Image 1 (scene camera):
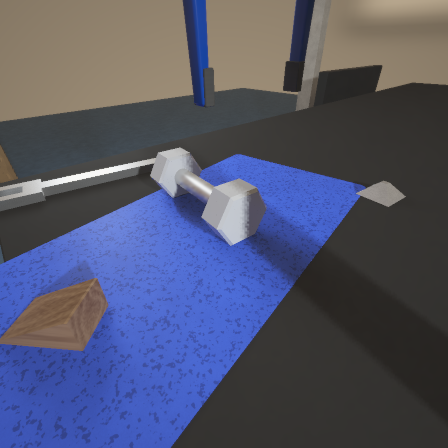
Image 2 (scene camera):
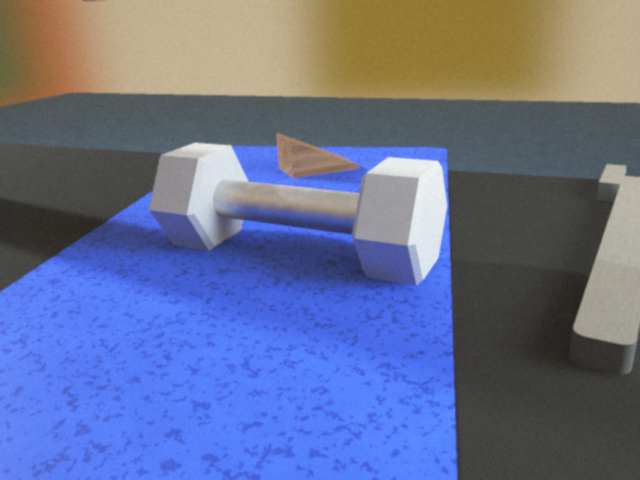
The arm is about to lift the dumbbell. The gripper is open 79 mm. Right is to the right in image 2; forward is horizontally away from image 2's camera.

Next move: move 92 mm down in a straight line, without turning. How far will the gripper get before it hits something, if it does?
All the way
